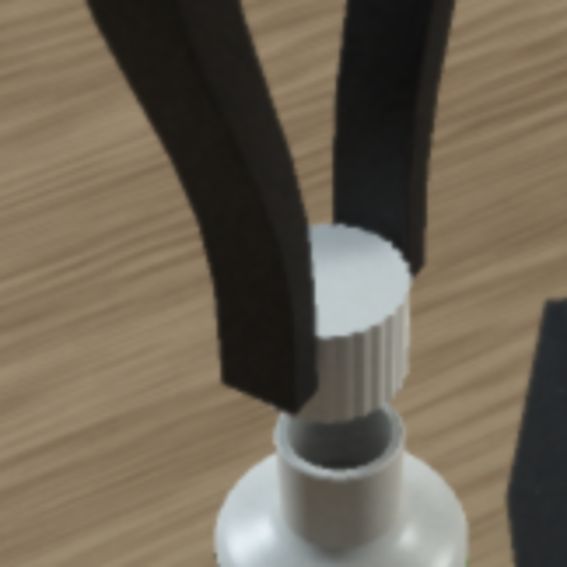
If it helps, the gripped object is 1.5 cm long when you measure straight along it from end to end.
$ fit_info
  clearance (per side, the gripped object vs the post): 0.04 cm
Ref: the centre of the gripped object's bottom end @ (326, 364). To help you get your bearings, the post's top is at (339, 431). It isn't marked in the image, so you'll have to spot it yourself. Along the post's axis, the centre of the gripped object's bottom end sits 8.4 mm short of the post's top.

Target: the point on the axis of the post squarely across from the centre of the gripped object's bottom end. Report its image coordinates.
(339, 387)
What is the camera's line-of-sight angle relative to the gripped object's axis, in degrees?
46°
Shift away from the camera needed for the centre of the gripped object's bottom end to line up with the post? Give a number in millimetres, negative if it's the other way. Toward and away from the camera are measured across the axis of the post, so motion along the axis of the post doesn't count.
-4
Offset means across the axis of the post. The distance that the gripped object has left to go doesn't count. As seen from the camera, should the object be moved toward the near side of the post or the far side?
near
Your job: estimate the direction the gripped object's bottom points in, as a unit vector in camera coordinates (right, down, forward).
[0.05, 0.67, 0.74]
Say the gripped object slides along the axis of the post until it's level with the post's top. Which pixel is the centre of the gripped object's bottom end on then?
(327, 408)
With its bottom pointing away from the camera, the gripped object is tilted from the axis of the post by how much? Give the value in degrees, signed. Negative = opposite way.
0
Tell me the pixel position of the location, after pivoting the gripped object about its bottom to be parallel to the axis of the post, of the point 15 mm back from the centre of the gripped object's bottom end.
(324, 280)
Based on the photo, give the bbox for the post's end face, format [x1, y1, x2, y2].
[275, 385, 404, 478]
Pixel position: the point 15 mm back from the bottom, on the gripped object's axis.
(324, 280)
